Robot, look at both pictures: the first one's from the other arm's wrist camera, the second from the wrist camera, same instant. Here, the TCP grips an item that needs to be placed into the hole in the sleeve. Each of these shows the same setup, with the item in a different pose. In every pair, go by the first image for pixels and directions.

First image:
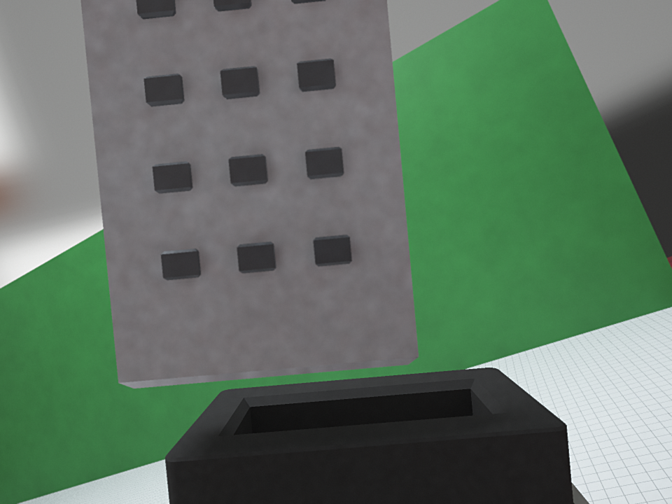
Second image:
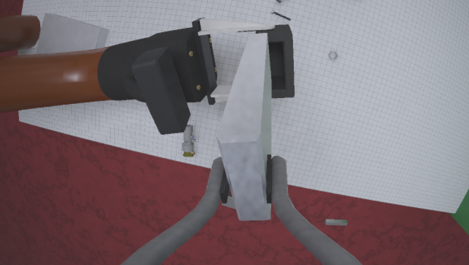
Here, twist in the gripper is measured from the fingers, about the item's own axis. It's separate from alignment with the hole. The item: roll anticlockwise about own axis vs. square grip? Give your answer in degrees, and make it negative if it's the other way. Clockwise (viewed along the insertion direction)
2.7

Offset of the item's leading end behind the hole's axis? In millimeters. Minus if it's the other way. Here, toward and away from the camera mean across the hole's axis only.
-9.5

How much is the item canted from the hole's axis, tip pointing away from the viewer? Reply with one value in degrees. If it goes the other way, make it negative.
0.0
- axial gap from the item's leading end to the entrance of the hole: 10.9 mm

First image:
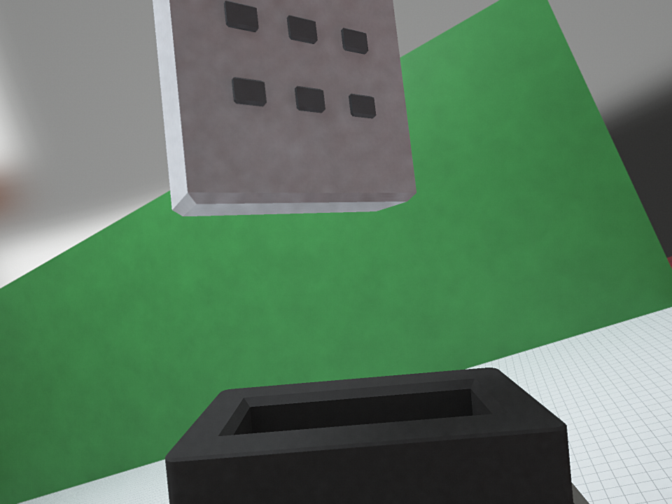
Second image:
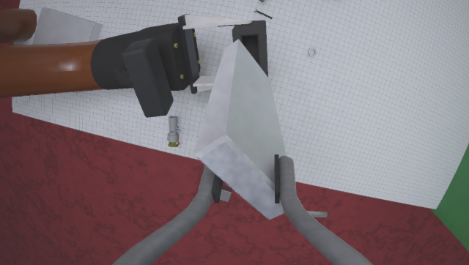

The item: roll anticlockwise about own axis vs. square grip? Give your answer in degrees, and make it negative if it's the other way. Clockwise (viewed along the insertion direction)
31.9

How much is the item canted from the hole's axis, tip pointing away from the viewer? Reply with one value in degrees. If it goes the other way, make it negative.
-3.8
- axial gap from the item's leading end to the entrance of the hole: 35.7 mm

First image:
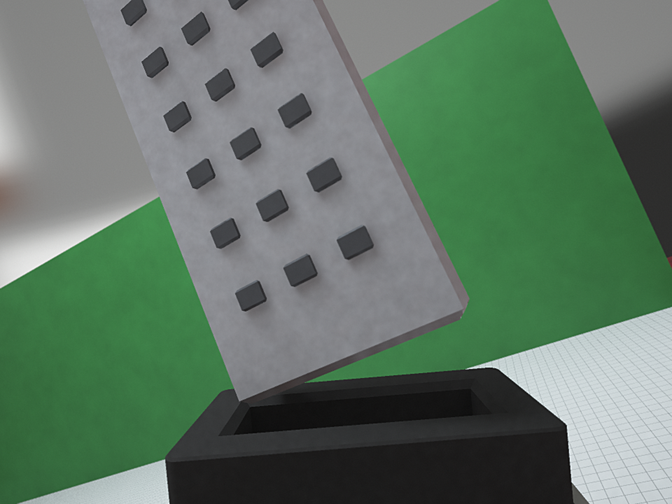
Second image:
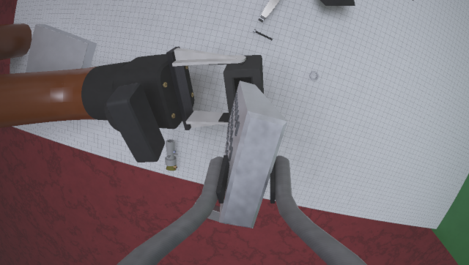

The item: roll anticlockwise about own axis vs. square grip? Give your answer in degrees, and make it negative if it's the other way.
-17.8

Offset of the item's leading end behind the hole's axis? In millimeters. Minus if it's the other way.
-2.3

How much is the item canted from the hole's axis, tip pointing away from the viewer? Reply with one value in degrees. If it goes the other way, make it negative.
-9.2
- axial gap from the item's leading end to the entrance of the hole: 8.9 mm

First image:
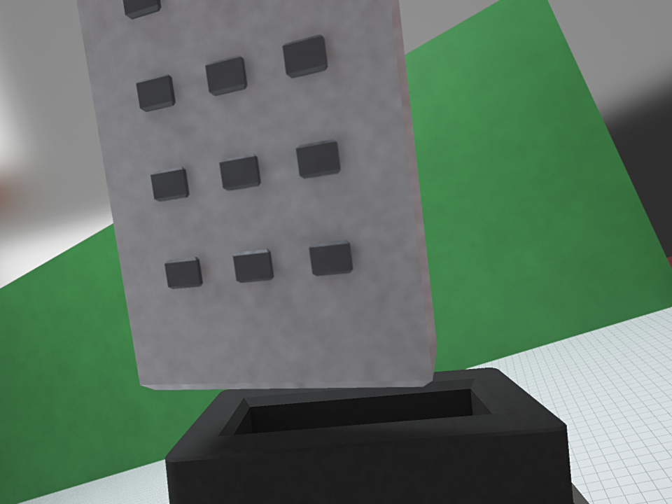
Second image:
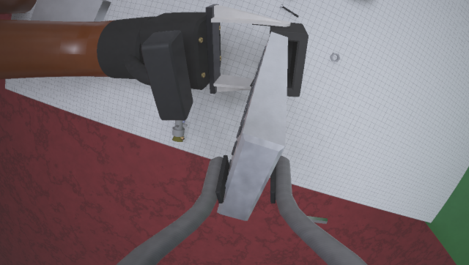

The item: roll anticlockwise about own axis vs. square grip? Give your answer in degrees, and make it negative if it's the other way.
-20.4

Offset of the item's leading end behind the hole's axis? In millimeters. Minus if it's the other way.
-12.8

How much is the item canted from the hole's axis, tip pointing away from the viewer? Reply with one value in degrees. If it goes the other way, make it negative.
3.4
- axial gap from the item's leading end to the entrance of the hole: 10.4 mm
